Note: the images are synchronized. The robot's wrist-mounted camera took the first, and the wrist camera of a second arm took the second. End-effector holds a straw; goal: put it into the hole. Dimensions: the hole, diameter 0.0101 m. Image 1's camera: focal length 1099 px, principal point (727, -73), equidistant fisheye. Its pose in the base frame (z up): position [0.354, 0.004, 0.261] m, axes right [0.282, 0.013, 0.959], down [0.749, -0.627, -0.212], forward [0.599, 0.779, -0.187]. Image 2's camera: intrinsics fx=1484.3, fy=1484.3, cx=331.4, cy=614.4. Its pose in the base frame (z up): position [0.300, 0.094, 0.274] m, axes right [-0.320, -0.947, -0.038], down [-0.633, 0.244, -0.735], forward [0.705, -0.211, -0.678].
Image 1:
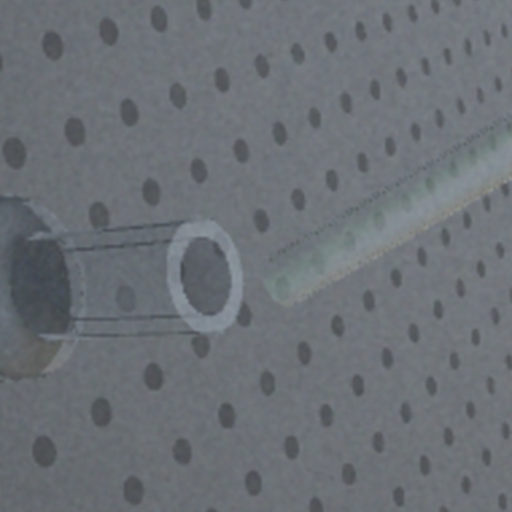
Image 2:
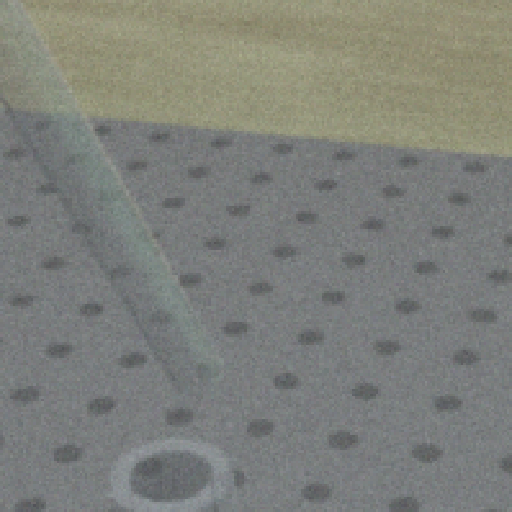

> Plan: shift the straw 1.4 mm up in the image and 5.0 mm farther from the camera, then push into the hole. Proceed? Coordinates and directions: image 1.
No. Swing the straw's rear end 21° down in the image and 4° closer to the camera, pivoting on its tip. Then make that move, and guide it straight in.
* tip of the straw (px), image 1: (278, 282)
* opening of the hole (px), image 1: (206, 276)
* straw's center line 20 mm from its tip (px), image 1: (412, 204)
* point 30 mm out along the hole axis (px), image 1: (405, 257)
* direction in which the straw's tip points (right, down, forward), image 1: [-0.85, 0.52, 0.01]
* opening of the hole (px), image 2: (170, 476)
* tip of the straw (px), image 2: (198, 374)
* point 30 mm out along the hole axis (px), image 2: (138, 250)
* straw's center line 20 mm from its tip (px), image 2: (125, 249)
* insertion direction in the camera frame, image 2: [0.04, 0.73, 0.68]
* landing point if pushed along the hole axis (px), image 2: (211, 483)
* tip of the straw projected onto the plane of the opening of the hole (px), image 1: (182, 289)
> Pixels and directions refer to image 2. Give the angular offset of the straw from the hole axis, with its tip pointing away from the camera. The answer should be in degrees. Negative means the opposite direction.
13
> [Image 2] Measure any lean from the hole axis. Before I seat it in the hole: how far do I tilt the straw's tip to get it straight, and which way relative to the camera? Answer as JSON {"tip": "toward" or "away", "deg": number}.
{"tip": "toward", "deg": 13}
